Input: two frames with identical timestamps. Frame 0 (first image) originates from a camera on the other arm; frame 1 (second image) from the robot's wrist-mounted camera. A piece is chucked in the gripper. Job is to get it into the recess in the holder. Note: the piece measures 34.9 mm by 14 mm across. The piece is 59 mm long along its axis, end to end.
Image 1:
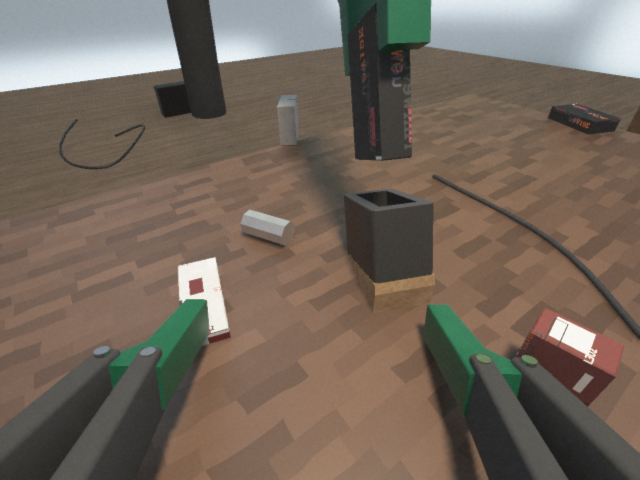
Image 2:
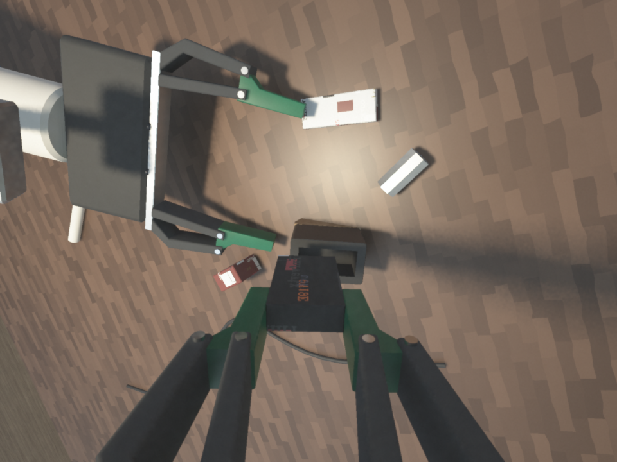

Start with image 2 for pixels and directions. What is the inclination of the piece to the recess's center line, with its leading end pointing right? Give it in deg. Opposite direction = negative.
-2

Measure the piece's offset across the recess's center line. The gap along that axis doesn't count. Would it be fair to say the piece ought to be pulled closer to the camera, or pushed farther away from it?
pushed

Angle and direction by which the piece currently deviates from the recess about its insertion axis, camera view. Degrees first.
2° counterclockwise

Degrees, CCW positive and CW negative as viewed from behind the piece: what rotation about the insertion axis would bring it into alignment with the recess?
-2°

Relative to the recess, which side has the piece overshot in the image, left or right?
Left
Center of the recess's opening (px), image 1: (383, 197)
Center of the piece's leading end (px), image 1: (381, 158)
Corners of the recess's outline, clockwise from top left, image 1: (355, 194), (386, 190), (417, 201), (379, 206)
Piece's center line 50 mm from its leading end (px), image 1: (375, 41)
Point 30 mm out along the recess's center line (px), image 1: (381, 139)
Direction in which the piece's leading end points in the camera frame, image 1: [0.09, 0.96, 0.26]
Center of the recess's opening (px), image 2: (327, 262)
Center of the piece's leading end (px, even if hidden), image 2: (306, 265)
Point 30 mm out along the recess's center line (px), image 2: (328, 281)
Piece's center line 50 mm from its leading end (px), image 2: (305, 308)
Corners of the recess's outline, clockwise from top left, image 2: (298, 247), (357, 251), (354, 277), (297, 273)
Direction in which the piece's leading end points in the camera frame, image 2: [0.00, -0.30, 0.95]
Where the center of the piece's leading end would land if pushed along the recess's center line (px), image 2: (307, 253)
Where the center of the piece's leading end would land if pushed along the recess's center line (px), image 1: (382, 203)

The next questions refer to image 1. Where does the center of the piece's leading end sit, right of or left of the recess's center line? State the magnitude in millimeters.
0 mm
